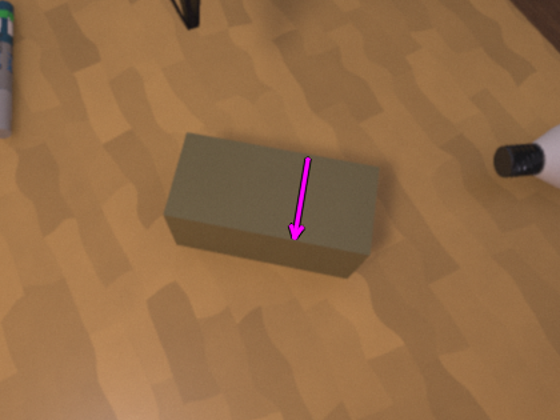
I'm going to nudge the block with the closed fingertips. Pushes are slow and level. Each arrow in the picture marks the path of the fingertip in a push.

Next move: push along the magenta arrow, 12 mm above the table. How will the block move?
It slides, and turns clockwise by about 30° (seen from above).
